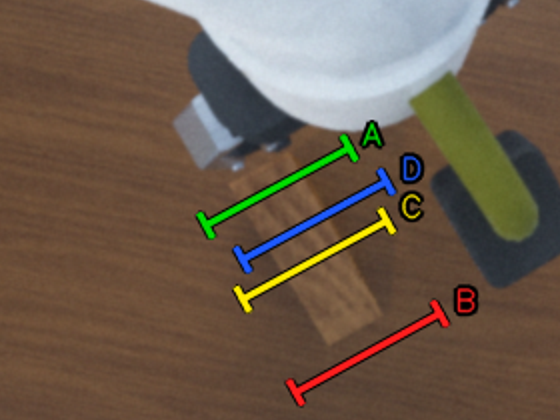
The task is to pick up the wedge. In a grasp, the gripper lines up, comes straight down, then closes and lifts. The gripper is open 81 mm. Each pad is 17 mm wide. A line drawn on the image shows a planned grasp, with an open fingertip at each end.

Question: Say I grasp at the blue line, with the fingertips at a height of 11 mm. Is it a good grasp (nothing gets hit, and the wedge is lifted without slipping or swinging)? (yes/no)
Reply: yes
